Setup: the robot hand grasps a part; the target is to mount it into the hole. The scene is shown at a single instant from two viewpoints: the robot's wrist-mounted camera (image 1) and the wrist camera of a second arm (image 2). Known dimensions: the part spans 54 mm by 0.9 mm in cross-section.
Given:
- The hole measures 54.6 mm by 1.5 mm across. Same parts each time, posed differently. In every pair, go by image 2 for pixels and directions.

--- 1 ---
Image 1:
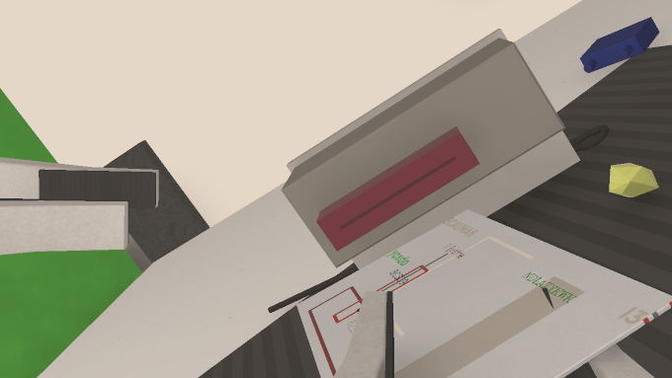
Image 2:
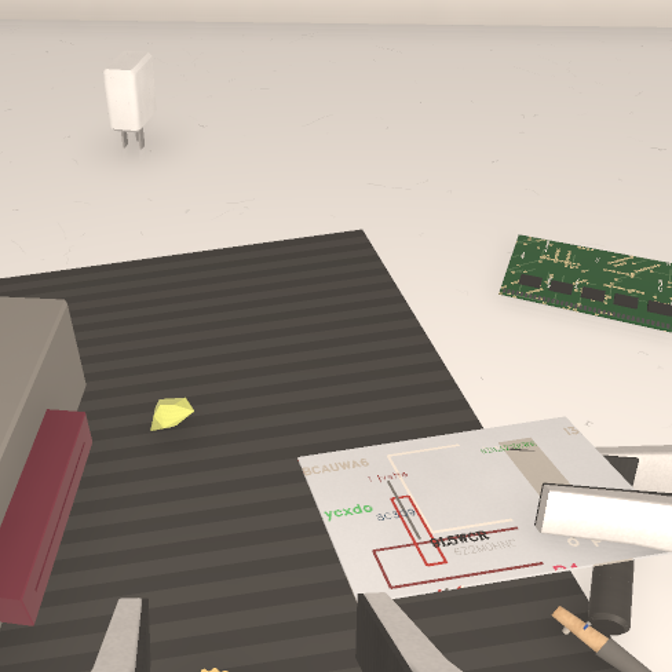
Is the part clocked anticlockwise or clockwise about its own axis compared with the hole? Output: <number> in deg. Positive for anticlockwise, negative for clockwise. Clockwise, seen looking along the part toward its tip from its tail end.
-8

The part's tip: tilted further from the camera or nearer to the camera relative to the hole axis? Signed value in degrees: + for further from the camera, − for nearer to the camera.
-10

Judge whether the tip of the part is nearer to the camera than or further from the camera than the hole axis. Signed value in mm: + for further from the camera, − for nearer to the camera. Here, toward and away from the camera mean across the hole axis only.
-5.8

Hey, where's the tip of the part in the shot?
(324, 522)

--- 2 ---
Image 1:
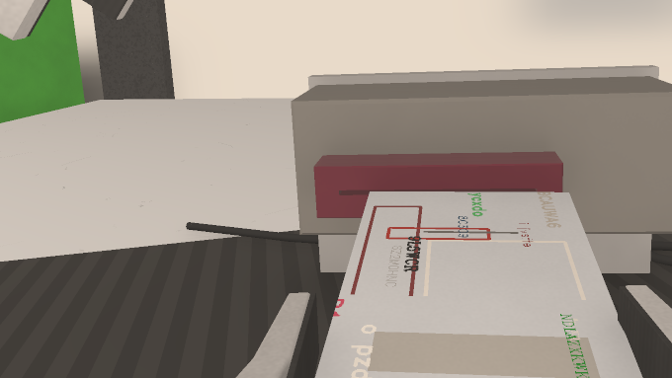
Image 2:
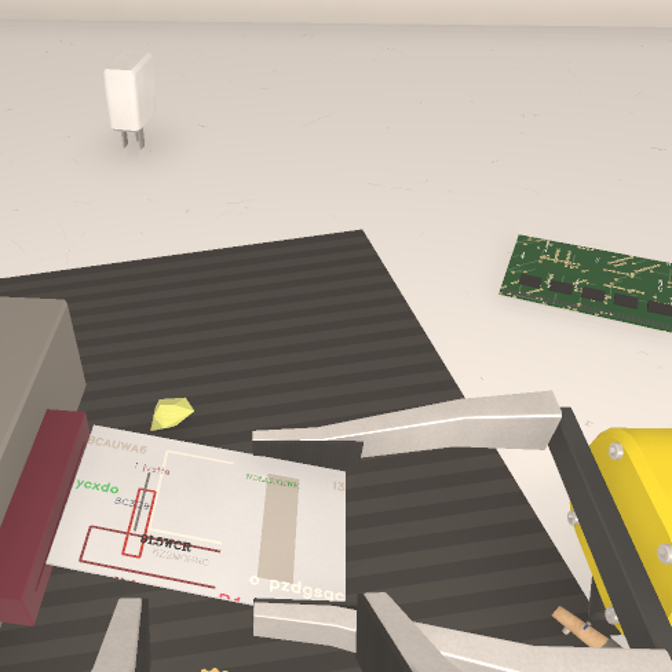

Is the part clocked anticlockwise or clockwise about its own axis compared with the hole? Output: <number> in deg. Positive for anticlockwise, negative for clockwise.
-1

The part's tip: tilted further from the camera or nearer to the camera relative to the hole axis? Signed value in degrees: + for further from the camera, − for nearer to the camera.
-7

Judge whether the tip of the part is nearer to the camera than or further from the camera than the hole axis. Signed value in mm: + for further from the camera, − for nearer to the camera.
4.9

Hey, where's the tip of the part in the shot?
(71, 488)

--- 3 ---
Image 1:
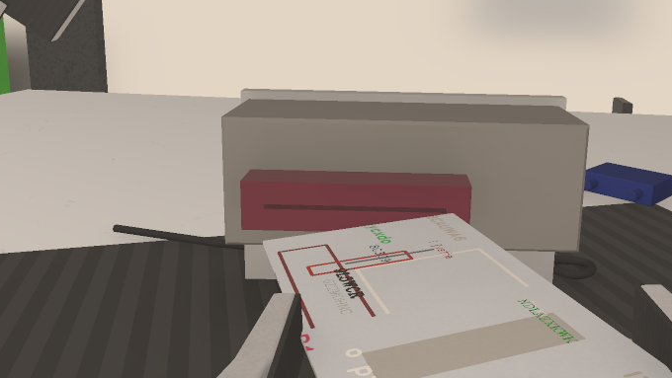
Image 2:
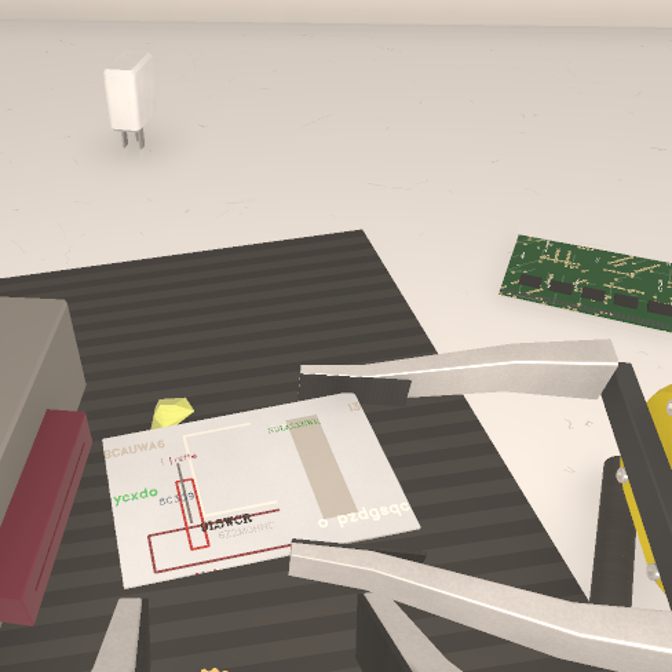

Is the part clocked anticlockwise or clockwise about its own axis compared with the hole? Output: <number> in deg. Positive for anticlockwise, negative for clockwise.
3

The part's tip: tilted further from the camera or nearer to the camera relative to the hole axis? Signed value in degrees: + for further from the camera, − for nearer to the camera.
-10

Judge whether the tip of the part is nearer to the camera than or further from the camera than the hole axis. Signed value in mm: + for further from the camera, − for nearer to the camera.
1.8

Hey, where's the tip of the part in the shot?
(112, 507)
